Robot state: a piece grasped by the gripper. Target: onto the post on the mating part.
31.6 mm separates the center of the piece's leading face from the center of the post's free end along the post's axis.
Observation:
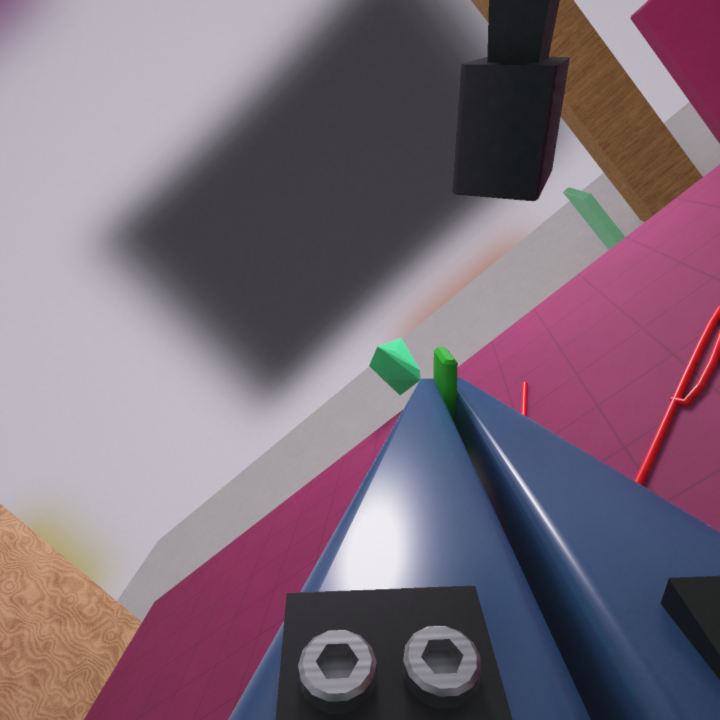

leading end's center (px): (505, 182)
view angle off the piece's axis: 77°
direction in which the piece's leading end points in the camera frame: [0.01, 0.86, 0.51]
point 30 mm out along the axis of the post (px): (449, 192)
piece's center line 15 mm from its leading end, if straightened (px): (509, 90)
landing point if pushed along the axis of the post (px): (496, 354)
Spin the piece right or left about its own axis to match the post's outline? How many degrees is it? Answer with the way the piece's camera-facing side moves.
24° right
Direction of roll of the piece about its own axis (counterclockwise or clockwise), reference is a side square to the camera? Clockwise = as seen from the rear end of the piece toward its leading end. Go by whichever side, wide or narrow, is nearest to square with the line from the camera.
clockwise
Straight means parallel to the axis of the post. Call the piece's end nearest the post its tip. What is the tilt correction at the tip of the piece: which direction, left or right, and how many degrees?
Right, 3°
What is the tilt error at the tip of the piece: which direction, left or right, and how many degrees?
Left, 3°
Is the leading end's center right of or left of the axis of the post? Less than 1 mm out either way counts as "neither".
right
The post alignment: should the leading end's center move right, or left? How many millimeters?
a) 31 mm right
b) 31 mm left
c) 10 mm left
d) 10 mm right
c
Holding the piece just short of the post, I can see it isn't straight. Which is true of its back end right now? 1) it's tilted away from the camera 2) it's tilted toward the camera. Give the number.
2
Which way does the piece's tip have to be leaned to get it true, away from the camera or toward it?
Toward
